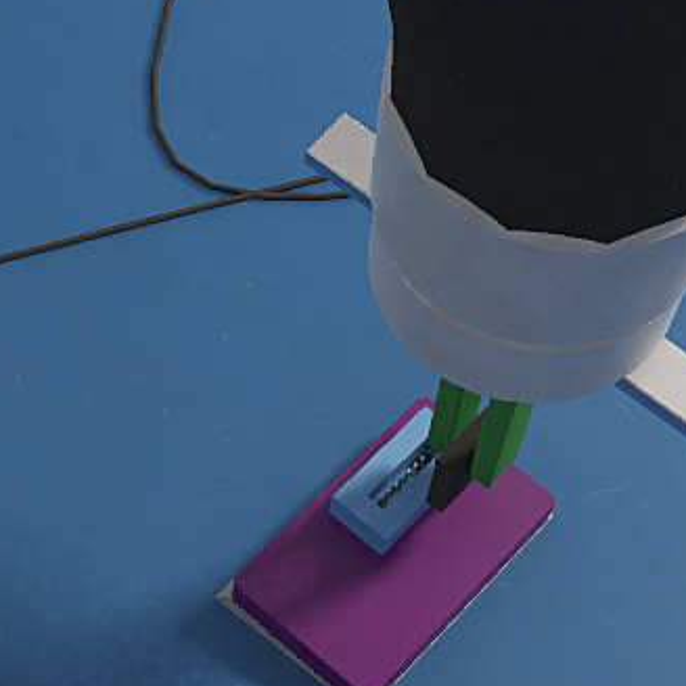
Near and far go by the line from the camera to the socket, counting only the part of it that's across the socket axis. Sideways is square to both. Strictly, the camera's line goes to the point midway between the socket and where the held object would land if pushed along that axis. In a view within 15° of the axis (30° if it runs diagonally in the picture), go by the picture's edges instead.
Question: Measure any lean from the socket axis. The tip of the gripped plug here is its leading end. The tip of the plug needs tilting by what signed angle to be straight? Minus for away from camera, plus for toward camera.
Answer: -7°

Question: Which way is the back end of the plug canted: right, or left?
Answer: It's canted left.

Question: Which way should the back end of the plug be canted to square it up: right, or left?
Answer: It should be canted right.

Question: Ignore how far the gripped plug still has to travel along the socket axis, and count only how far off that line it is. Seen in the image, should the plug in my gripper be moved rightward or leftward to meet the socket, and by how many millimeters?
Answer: Leftward, 15 mm
